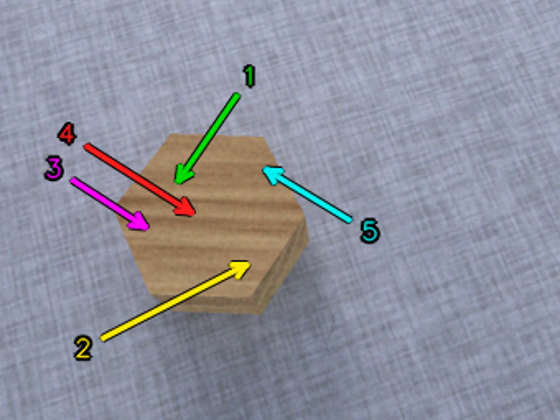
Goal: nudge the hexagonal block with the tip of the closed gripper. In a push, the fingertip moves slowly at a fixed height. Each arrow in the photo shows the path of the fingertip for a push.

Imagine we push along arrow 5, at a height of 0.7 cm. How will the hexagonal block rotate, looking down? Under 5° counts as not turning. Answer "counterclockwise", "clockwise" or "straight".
counterclockwise
